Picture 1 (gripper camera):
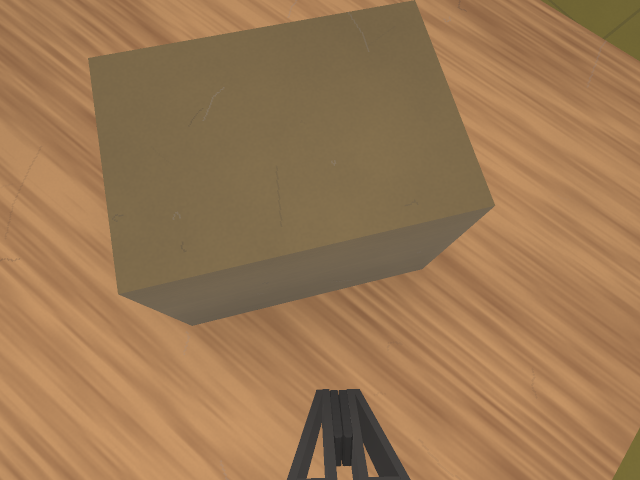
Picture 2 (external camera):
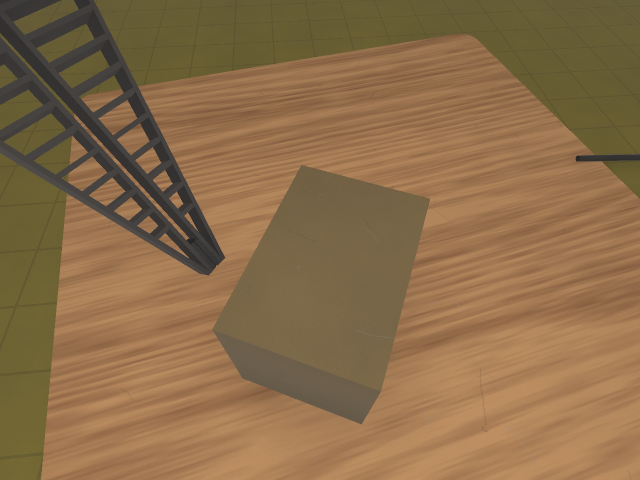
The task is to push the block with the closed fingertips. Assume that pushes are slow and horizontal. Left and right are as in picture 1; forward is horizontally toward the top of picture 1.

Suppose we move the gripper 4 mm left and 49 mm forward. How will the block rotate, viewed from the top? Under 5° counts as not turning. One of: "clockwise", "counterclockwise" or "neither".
counterclockwise

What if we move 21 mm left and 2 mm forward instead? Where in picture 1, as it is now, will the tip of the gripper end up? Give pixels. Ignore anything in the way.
(262, 396)

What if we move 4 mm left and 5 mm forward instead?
(324, 386)

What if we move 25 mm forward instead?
(336, 315)
